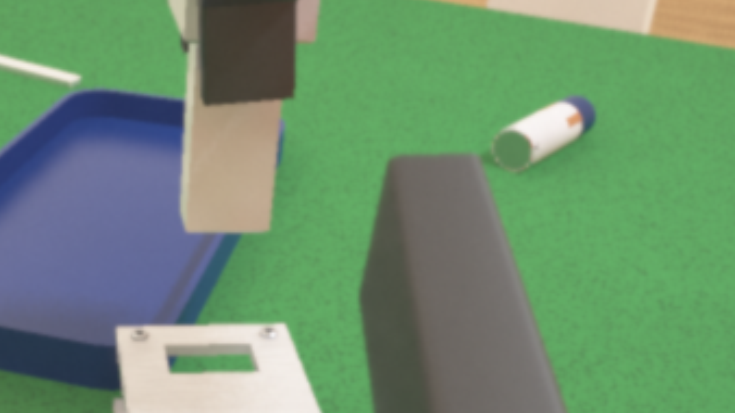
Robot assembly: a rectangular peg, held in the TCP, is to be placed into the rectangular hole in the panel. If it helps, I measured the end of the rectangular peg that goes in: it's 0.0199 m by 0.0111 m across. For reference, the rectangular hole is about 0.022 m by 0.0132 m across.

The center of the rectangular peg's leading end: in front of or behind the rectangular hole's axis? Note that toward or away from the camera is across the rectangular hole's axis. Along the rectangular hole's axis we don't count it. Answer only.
Behind

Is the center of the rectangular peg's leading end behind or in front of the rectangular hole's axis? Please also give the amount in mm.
10 mm behind

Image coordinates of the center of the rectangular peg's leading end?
(223, 224)

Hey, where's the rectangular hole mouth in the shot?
(211, 358)

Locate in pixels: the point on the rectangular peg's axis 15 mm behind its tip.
(228, 167)

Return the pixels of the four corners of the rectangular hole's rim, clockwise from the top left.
(163, 344), (250, 343), (260, 372), (169, 374)

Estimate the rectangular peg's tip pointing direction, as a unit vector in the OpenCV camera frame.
[-0.04, 0.89, 0.46]

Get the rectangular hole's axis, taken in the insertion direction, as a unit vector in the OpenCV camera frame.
[-0.05, 0.90, 0.43]

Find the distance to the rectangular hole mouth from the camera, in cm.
27.2 cm

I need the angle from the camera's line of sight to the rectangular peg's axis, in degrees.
63

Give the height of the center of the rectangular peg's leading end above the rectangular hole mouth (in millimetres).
32

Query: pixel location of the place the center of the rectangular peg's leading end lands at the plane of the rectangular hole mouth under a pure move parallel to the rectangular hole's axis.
(215, 337)
